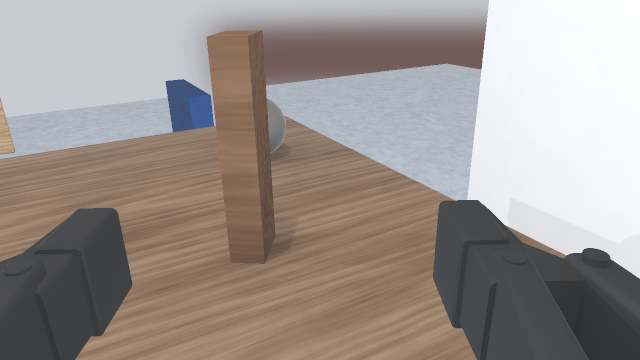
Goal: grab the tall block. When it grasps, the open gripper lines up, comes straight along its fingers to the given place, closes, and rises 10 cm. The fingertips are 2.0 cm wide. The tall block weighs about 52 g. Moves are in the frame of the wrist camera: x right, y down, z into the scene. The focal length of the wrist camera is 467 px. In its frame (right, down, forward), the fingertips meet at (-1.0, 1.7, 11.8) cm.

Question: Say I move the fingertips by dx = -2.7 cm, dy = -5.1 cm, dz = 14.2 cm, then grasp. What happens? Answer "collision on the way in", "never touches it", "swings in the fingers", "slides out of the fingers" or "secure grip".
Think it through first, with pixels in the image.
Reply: Open fingertips: (183, 119) and (323, 116)
Their height above the table: 8.2 cm
Way in: clear.
The fingers overlap it by 2.1 cm from their tips.
Width at the pads: 2.0 cm
Once gripped, the pads press on it head-on.
Weight: about 52 g
Center of mass: (245, 150)
The pads can hold that.
Answer: secure grip

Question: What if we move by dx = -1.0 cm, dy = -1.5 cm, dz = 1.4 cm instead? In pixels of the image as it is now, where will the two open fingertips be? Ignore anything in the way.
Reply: (111, 189) and (388, 183)

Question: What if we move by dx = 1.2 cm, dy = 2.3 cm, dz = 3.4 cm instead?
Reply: (207, 305) and (447, 300)
